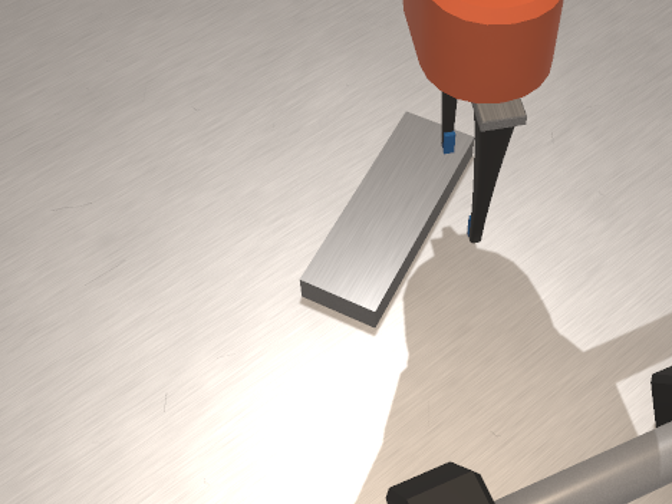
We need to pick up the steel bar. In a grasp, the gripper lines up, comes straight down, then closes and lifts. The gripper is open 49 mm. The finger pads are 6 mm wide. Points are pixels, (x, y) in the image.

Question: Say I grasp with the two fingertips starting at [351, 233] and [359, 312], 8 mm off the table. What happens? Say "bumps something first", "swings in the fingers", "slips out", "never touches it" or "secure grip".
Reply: bumps something first
